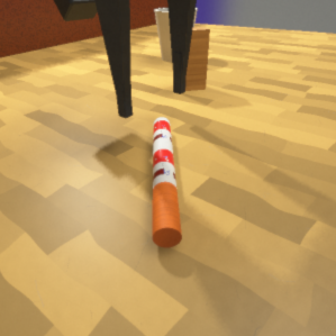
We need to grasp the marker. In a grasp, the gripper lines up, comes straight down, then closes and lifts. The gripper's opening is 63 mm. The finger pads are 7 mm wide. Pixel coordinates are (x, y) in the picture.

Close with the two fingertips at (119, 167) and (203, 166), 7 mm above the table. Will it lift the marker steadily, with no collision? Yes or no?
Yes
